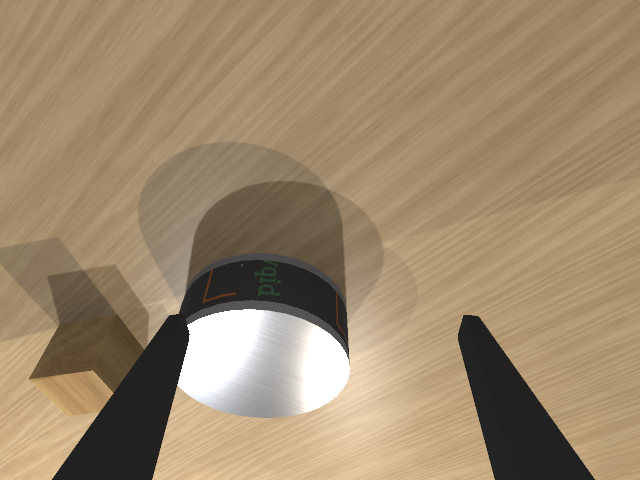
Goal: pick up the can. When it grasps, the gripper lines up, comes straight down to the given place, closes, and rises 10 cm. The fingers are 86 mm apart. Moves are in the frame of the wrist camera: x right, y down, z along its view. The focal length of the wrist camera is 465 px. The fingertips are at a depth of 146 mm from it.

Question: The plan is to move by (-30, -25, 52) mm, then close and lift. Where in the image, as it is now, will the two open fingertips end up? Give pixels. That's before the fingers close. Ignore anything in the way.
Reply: (152, 244) and (353, 244)

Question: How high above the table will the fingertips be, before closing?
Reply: 12 mm

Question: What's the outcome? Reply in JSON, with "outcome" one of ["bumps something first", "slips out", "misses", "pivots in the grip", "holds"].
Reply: {"outcome": "misses"}
